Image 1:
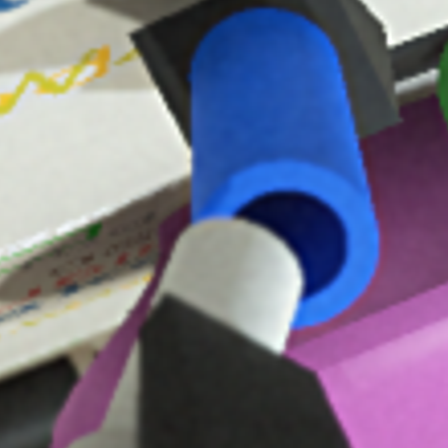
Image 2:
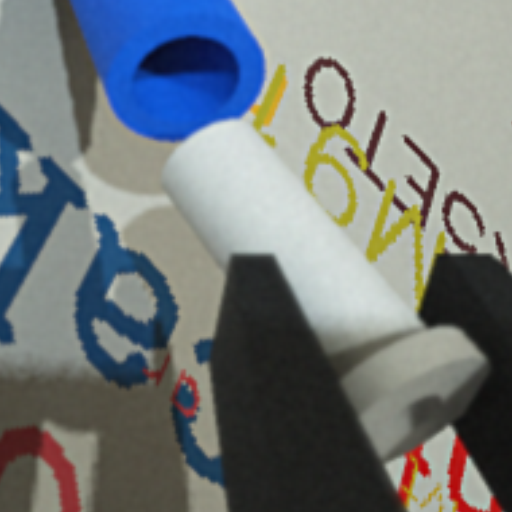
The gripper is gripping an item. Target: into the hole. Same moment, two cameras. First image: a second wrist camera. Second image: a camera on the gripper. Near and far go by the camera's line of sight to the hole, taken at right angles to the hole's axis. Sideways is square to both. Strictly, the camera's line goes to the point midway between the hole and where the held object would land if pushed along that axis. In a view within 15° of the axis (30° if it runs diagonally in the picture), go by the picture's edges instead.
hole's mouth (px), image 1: [285, 246]
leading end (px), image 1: [236, 270]
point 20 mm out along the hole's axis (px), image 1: [309, 439]
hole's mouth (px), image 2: [185, 79]
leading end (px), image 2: [208, 160]
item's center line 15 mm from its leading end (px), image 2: [344, 332]
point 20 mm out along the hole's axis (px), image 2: [285, 277]
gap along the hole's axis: 5 mm
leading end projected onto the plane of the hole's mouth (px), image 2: [188, 116]
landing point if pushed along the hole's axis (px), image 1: [234, 228]
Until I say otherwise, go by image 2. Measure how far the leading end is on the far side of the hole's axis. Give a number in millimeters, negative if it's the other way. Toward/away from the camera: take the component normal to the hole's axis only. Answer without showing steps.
4
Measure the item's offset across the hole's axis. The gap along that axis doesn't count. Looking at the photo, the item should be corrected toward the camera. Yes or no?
Yes
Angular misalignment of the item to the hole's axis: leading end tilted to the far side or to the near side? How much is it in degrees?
15.8° to the near side
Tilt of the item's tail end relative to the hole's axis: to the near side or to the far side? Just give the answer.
far side
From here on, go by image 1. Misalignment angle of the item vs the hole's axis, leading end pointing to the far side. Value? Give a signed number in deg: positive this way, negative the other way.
-9.8
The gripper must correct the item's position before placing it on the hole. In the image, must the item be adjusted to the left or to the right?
To the right
